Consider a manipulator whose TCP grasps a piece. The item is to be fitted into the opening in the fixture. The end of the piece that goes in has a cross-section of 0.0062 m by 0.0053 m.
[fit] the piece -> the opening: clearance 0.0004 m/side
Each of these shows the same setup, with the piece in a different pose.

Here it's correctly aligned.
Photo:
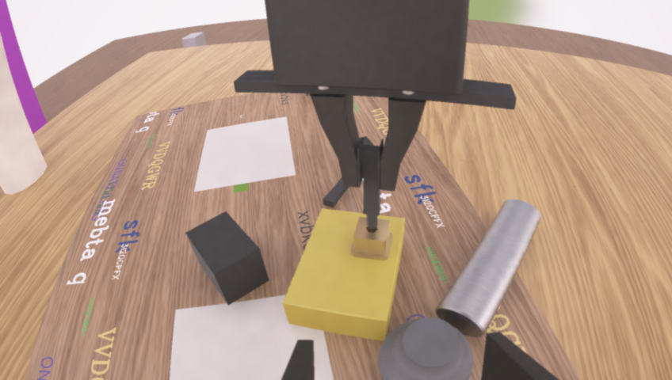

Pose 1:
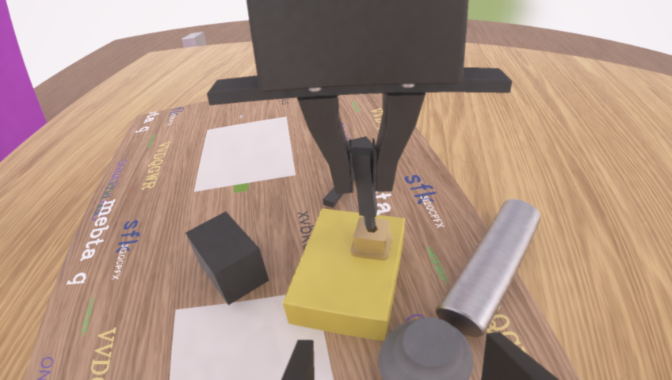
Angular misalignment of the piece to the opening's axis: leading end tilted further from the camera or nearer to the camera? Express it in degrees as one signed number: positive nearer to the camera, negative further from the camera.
-6

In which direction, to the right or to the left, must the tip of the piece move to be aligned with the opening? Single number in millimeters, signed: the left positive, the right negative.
-1.0

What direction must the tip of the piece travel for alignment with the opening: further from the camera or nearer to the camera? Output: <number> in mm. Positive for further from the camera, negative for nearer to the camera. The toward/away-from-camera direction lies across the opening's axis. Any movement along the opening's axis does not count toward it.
6.0

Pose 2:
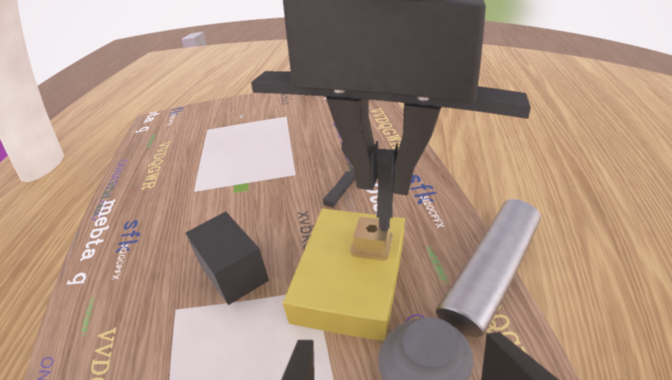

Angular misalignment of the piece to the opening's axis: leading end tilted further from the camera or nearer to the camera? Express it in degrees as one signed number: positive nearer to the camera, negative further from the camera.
0

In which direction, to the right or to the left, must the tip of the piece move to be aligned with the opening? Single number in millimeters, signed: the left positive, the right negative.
6.8

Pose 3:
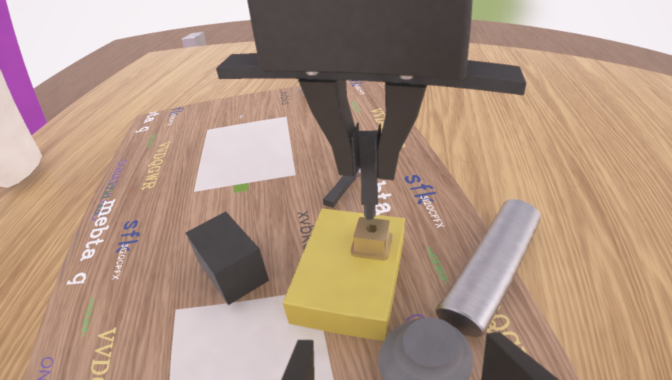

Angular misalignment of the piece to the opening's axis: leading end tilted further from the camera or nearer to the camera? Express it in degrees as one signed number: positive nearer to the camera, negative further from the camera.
-2

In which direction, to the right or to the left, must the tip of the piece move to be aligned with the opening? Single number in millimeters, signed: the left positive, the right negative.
-1.2

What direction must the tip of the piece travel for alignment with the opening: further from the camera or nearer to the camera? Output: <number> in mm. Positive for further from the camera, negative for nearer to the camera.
5.6

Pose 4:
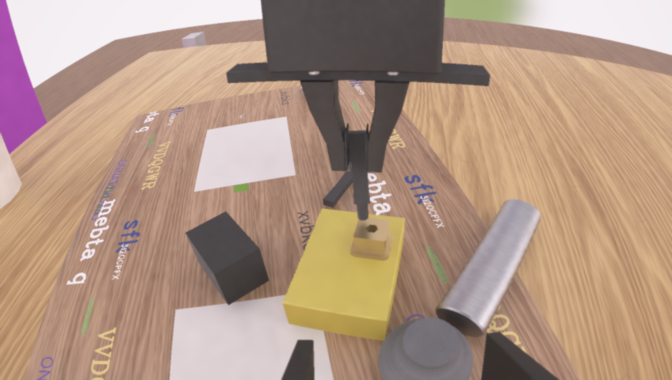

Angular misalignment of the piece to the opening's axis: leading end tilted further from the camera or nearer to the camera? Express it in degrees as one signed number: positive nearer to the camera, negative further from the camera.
14

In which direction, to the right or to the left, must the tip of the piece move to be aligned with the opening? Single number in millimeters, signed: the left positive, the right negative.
-4.8

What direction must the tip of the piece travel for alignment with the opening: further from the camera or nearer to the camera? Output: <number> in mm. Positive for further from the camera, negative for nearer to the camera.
-4.6

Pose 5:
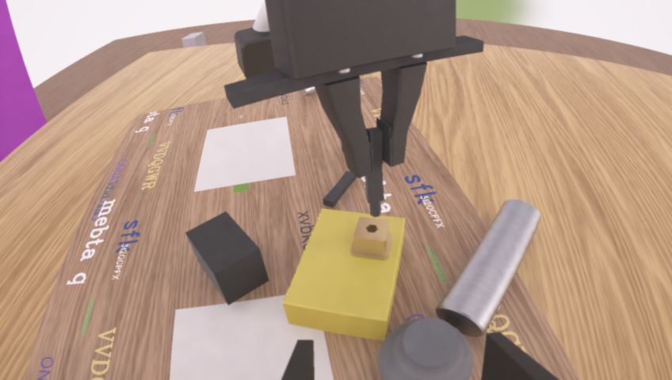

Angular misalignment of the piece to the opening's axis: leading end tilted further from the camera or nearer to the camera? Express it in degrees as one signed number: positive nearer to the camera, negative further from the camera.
3

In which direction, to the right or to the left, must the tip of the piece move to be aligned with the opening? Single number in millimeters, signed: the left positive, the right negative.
2.0

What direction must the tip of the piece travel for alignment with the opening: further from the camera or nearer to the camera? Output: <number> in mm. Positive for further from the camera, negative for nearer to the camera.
0.1

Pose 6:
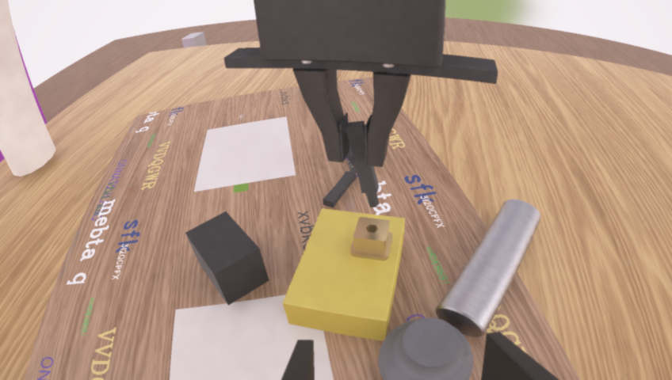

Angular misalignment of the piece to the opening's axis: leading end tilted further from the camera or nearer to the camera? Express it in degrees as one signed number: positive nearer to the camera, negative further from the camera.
2

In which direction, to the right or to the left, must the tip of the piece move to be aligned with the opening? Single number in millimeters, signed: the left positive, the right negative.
1.0

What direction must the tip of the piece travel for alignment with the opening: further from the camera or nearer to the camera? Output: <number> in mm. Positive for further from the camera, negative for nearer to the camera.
-6.9
